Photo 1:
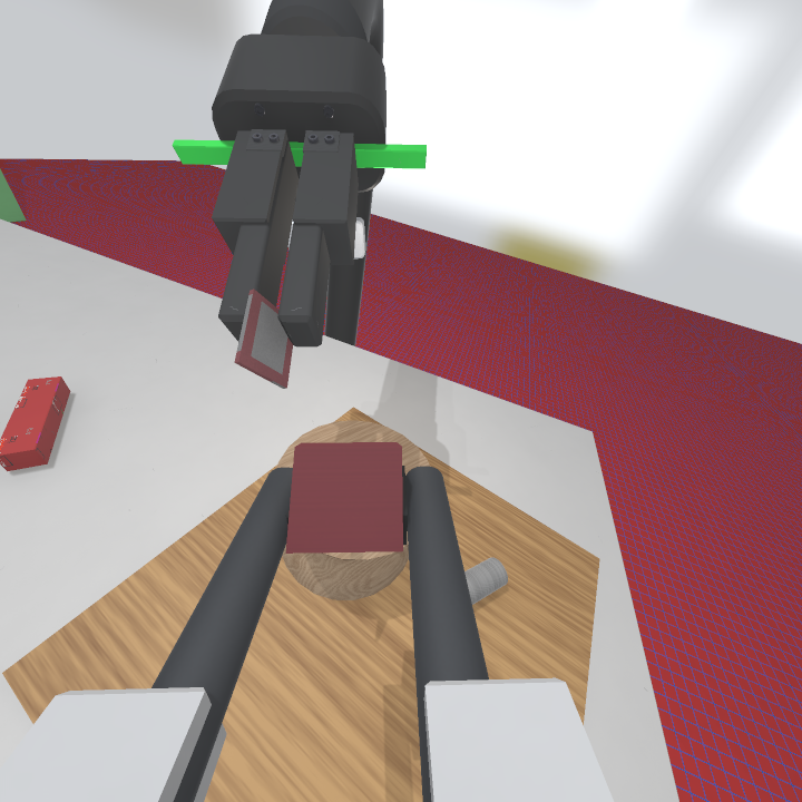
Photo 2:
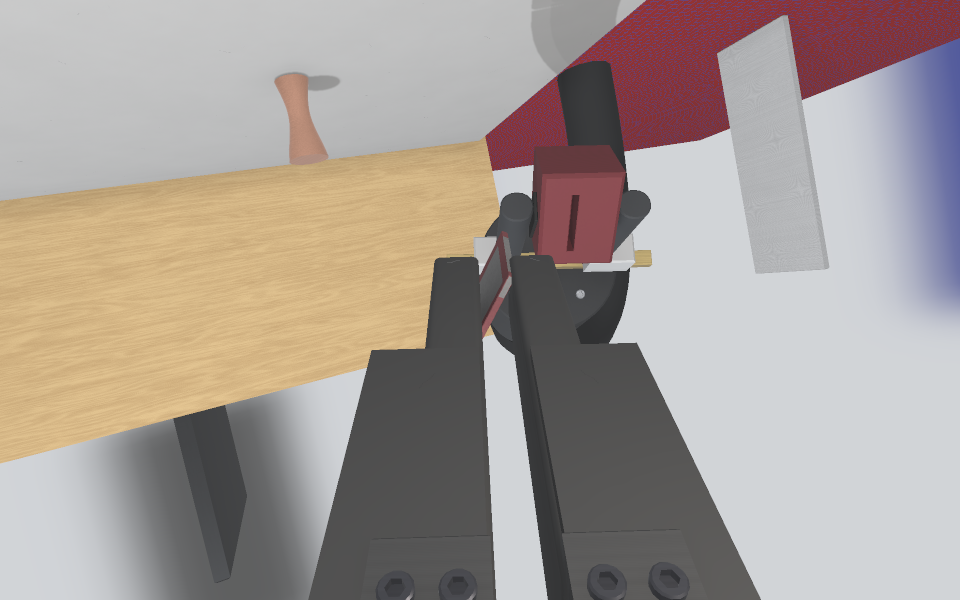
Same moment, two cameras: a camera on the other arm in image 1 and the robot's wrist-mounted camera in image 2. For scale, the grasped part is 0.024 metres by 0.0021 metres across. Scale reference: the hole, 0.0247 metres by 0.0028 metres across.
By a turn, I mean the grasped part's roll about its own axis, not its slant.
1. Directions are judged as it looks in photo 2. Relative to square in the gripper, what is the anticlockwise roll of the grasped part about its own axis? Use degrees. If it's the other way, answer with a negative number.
-24
